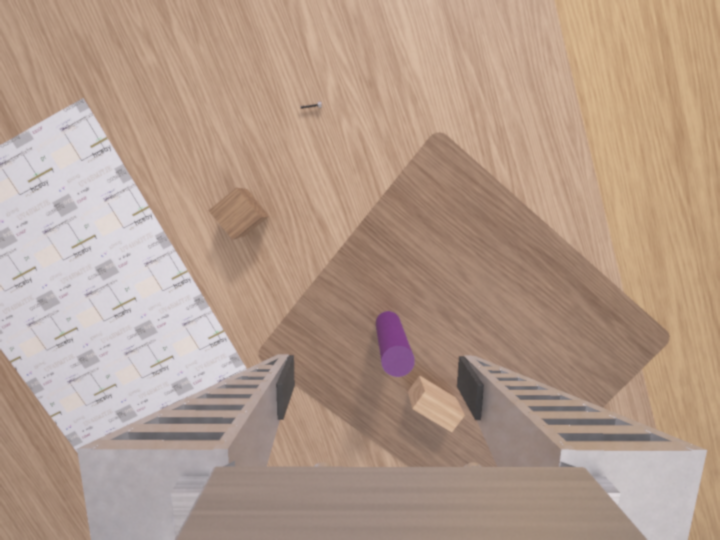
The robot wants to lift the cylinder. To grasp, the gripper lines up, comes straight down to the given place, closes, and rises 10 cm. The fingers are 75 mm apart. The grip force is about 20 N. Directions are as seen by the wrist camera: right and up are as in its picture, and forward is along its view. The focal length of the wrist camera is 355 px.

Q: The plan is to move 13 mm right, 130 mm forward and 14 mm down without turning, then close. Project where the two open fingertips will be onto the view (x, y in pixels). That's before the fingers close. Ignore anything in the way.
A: (338, 342) and (429, 343)

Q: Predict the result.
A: It's held firmly, and lifts cleanly.

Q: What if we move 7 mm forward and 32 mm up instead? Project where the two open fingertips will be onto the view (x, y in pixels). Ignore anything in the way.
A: (297, 300) and (453, 301)

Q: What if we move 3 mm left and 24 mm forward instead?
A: (297, 357) and (438, 358)

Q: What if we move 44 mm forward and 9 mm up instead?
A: (308, 334) and (436, 335)

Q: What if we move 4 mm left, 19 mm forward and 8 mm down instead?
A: (292, 375) and (438, 375)
